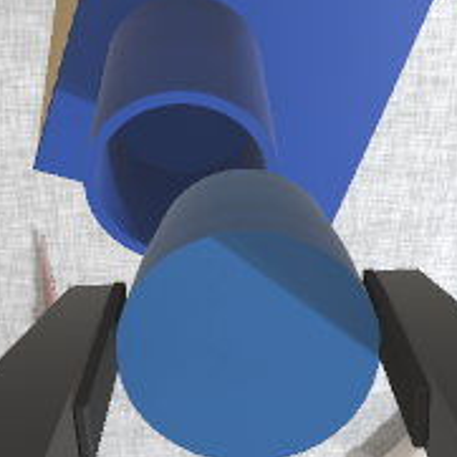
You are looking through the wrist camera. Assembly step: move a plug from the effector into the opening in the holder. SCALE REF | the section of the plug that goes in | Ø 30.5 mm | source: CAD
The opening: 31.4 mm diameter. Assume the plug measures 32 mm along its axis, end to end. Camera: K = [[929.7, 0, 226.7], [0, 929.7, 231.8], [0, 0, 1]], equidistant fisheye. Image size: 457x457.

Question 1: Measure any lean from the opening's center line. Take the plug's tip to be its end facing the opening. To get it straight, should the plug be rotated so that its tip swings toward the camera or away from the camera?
Toward the camera

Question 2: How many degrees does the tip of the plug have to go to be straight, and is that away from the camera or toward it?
11°, toward the camera

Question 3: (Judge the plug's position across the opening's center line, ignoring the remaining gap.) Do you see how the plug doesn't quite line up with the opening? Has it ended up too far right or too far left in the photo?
It's ended up too far right.

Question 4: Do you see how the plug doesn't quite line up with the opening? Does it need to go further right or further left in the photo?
It needs to go further left.

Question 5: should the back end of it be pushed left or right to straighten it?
right

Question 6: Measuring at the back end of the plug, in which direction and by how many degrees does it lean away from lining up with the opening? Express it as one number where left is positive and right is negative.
+2°

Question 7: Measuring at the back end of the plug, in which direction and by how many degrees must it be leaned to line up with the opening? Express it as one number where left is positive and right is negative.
-2°

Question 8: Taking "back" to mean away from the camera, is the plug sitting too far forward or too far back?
too far forward

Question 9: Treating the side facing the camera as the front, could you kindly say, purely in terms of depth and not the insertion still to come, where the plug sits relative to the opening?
In front of it

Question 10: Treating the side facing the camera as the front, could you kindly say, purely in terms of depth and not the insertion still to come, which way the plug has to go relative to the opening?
Toward the back
